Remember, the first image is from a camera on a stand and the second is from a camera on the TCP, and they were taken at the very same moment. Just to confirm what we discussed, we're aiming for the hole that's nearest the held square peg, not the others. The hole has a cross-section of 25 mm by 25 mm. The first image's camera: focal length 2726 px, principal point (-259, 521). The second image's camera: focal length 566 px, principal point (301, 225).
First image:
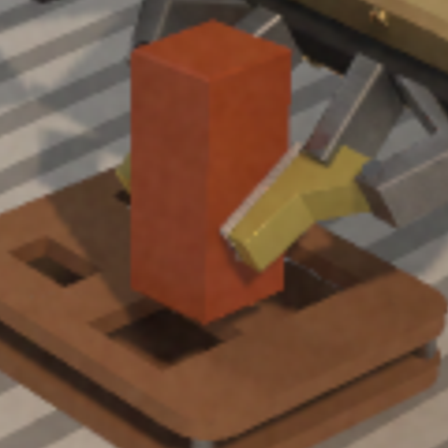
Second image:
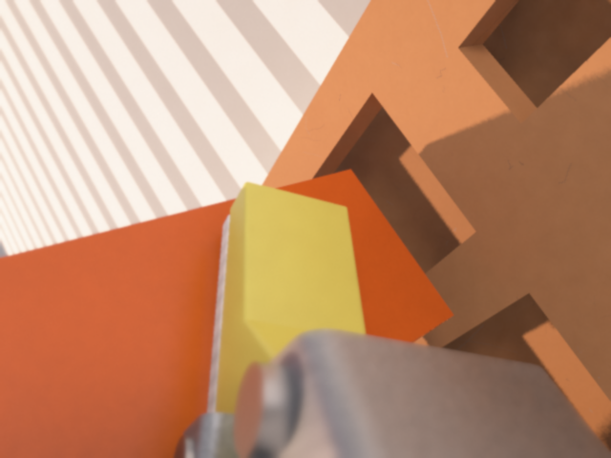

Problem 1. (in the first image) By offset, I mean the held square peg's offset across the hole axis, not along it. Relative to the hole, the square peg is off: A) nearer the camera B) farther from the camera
B

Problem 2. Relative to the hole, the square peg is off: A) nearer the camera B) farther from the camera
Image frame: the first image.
B

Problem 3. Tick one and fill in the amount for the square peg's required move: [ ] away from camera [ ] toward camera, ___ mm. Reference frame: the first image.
Toward camera, 3.2 mm

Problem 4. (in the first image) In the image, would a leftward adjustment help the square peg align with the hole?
Yes

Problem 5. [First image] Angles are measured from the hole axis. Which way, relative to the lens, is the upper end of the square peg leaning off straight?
Away from the lens

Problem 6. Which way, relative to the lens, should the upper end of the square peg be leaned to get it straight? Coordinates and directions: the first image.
Toward the lens

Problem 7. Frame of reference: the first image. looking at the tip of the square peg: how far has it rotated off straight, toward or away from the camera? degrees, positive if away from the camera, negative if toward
-4°

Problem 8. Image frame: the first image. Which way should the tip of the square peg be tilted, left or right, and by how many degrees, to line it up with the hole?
Left, 3 degrees

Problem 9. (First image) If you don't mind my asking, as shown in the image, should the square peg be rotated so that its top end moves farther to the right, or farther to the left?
Its top end should move 3° farther to the right.

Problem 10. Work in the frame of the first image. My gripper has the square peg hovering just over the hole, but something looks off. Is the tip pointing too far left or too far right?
Too far right.
